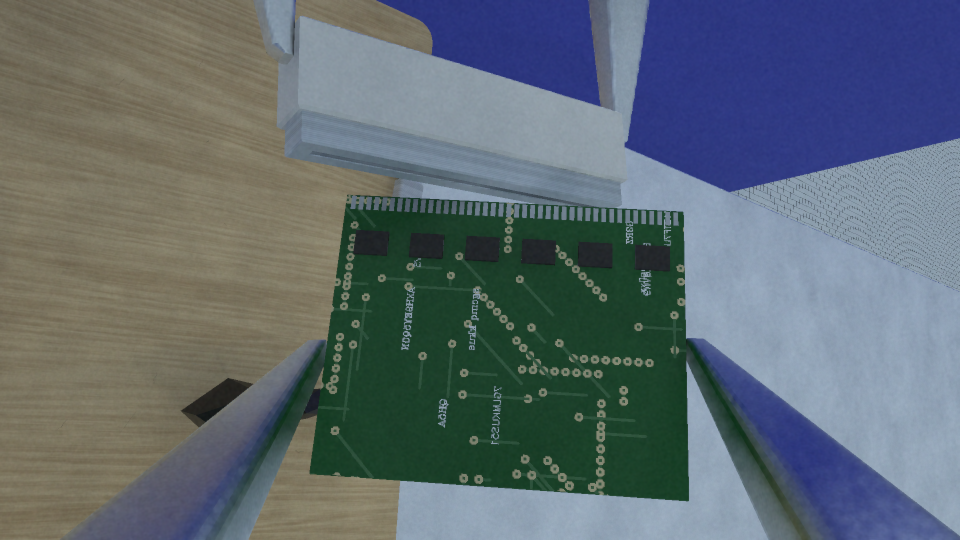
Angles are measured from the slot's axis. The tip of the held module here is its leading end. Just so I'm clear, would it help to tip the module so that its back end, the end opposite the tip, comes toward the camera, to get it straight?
No

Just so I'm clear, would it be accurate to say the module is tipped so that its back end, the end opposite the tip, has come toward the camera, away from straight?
Yes

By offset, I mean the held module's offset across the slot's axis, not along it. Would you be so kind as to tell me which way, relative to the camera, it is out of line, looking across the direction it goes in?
Away from the camera

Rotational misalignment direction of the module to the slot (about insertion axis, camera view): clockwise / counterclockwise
counterclockwise

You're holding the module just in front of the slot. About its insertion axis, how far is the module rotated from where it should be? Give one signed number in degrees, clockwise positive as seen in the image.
-36°

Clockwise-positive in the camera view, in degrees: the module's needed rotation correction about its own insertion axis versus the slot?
36°

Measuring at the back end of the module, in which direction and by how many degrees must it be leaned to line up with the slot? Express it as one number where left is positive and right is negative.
-6°

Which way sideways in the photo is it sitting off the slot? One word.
right

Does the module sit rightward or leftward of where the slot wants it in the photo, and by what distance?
Rightward, 10 mm
